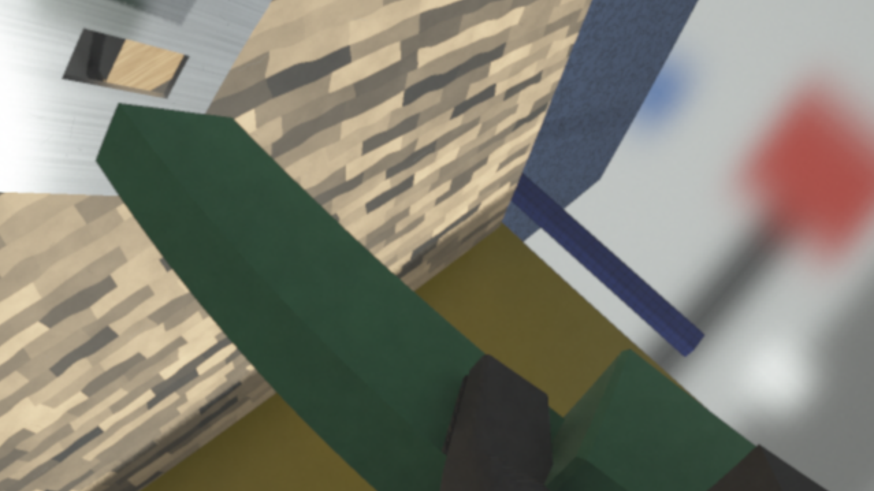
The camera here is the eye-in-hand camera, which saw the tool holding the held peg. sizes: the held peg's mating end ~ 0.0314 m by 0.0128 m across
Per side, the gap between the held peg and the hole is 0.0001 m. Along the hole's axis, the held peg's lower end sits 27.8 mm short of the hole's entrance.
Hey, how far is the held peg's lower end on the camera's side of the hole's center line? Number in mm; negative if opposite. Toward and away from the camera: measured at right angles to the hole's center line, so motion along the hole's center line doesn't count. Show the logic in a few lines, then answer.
Tip at [167, 137], hole at [128, 66]
Gap along the axis ≈ 27.8 mm
Pushed straight in, it lands at [123, 65]
Its miss has a component of 3.4 px nearer to the camera
Scale that way ≈ 3.22 px/mm
Offset = 3.4 / 3.22 = 1.1 mm
Answer: 1.1
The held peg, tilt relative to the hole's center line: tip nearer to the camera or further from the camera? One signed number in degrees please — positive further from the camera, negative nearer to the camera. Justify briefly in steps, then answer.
If it were straight, the held peg would be seen about 47° from end-on
It's seen about 48° from end-on
Its back end leans 48 - 47 = 1° further from the camera, so its tip points nearer to the camera
Answer: -1
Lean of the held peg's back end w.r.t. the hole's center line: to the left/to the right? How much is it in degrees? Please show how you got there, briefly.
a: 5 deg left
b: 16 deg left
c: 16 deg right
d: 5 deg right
Tip at [167, 137]
50 mm back along its center line: [322, 308]
If it were straight, that would be at [303, 322]
The difference has a component of 23.7 px to the right
At about 5.93 px/mm, that's 23.7 / 5.93 = 4.0 mm
Its back end leans asin(4.0 / 50) = 5° that way, so its tip points to the left
Answer: d
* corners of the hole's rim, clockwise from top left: [83, 27], [190, 56], [167, 98], [61, 79]
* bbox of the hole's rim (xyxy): [61, 27, 190, 98]
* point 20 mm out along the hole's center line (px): [158, 115]
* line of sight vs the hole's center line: 39 deg
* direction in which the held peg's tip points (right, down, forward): [-0.76, -0.60, 0.24]
